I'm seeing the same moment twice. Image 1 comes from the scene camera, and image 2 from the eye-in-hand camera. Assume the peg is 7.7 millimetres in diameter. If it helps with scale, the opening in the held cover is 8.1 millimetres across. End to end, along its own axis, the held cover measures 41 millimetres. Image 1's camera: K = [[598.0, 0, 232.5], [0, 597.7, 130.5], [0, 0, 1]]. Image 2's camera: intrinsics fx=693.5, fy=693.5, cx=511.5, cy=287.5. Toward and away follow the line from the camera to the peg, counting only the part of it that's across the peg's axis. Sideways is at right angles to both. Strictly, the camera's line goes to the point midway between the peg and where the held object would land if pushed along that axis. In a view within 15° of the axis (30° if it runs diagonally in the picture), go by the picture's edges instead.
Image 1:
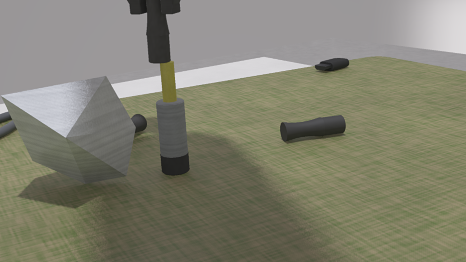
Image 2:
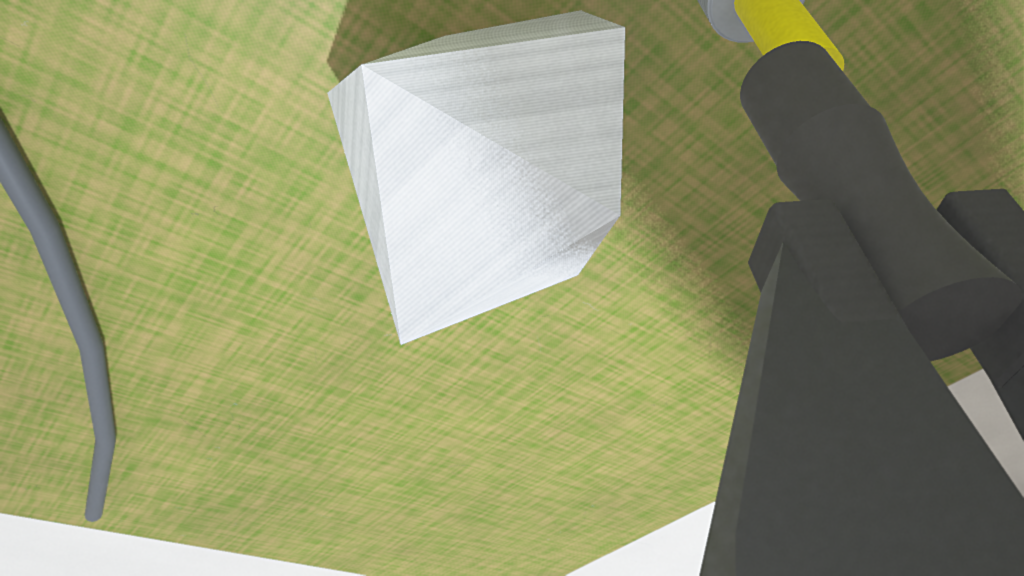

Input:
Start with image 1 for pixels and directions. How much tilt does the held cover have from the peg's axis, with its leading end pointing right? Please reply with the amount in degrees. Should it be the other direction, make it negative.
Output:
-0.9

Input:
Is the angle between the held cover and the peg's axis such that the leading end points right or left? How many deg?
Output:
0.9° left

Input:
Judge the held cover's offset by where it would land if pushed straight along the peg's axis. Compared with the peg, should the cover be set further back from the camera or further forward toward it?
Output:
Further forward
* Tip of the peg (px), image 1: [166, 61]
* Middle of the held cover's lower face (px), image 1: [159, 61]
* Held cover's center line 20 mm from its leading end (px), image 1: [157, 24]
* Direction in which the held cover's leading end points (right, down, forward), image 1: [0.03, 0.95, 0.30]
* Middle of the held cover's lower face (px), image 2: [784, 81]
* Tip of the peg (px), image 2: [813, 74]
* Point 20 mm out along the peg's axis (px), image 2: [881, 171]
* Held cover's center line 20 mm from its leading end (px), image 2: [850, 179]
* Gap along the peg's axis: 0.0 cm
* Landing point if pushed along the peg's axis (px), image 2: [783, 80]
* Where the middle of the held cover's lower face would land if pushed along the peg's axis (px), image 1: [159, 62]
